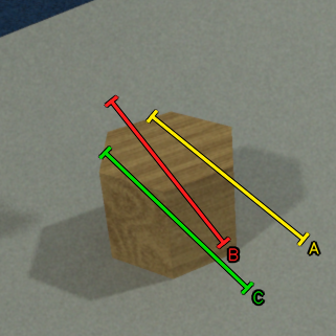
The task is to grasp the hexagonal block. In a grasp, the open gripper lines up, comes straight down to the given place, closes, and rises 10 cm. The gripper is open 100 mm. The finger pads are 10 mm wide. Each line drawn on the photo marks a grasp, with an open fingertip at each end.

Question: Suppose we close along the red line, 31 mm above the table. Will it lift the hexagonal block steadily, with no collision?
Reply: Yes
